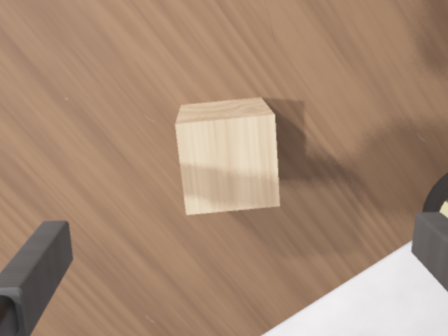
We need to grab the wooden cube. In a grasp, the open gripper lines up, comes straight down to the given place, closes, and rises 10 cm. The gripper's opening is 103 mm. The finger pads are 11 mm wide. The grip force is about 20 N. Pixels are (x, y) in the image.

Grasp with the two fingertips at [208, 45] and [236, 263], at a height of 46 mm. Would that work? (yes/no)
no
